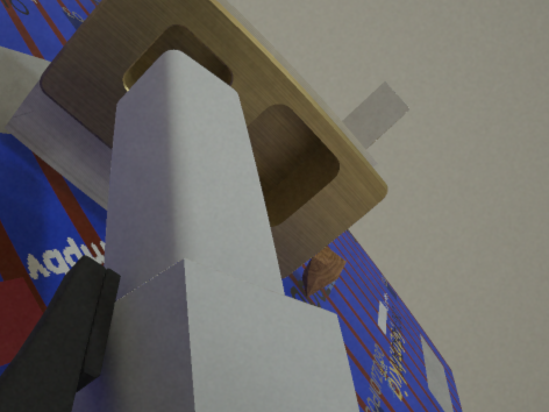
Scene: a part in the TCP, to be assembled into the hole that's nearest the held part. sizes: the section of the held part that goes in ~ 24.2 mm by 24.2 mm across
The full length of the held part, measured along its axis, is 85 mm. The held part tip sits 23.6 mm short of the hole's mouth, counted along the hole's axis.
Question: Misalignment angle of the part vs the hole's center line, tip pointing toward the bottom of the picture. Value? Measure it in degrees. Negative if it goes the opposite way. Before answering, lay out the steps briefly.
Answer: Tip at (177, 102)
50 mm back along its center line: (190, 279)
If it were straight, that would be at (165, 202)
The difference has a component of 88.6 px toward the bottom of the picture
At about 5.02 px/mm, that's 88.6 / 5.02 = 17.6 mm
Its rear end leans asin(17.6 / 50) = 21° that way, so its tip points toward the top of the picture
=> -21
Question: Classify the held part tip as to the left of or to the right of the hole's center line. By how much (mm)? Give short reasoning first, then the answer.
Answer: Tip at (177, 102), hole at (177, 79)
Gap along the axis ≈ 23.6 mm
Pushed straight in, it lands at (180, 80)
Its miss has a component of 2.4 px to the right
Scale that way ≈ 3.25 px/mm
Offset = 2.4 / 3.25 = 0.7 mm
=> 0.7 mm right
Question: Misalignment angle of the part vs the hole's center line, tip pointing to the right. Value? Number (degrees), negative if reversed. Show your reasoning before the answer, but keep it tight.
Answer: Tip at (177, 102)
50 mm back along its center line: (190, 279)
If it were straight, that would be at (165, 202)
The difference has a component of 22.9 px to the right
At about 6.24 px/mm, that's 22.9 / 6.24 = 3.7 mm
Its rear end leans asin(3.7 / 50) = 4° that way, so its tip points to the left
=> -4
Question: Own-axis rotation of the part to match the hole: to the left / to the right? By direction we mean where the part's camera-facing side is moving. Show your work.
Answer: Across its tip, its midline runs from (139, 78) to (211, 124)
Matched to the hole, that would run from (140, 77) to (210, 126)
So it's rolled about 3° to the left
=> right
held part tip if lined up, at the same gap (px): (174, 100)
